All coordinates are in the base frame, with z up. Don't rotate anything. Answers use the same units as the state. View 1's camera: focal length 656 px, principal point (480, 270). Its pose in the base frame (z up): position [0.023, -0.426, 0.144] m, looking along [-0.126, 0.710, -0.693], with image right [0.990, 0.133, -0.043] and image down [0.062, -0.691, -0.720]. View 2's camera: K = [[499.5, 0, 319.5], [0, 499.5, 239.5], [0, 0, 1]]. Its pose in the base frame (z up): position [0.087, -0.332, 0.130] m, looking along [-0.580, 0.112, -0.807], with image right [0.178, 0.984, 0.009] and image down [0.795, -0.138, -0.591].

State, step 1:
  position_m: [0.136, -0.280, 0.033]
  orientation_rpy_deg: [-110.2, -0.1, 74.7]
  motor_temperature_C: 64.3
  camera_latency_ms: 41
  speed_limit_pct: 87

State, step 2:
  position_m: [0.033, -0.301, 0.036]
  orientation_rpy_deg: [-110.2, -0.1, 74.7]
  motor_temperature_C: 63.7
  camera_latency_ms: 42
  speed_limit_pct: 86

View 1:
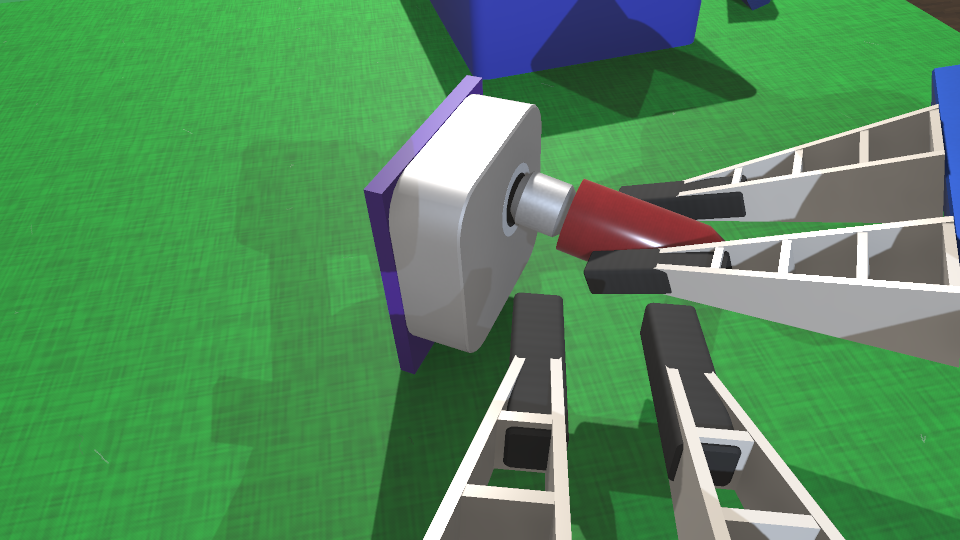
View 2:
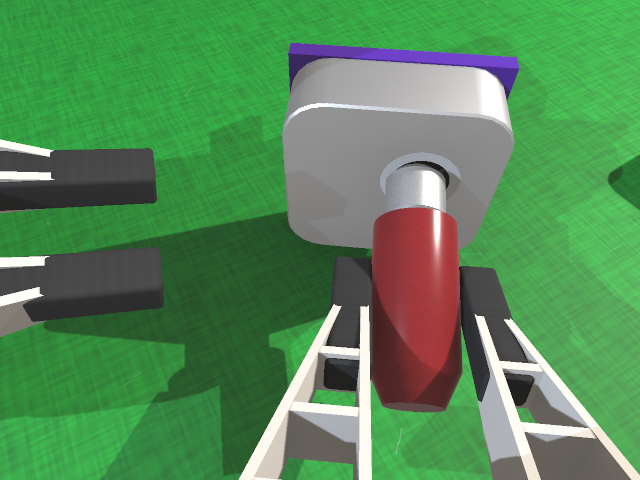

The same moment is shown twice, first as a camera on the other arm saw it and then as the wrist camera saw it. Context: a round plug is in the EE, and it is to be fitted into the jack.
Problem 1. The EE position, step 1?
[0.136, -0.280, 0.033]
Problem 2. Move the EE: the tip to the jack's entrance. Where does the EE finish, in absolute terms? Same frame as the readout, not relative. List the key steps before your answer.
Now at [0.033, -0.301, 0.036]
Move by [-0.001, 0.002, -0.003]
x: 0.033 - 0.001 = 0.032
y: -0.301 + 0.002 = -0.299
z: 0.036 - 0.003 = 0.033
Final answer: [0.032, -0.299, 0.033]
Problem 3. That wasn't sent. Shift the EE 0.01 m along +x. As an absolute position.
[0.043, -0.301, 0.036]
